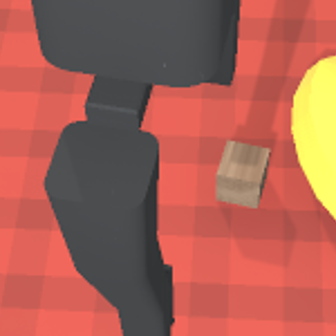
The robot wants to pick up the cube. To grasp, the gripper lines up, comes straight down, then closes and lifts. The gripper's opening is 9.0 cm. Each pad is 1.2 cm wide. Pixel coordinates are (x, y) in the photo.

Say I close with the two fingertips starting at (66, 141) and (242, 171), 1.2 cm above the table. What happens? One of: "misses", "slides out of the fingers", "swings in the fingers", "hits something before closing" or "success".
hits something before closing
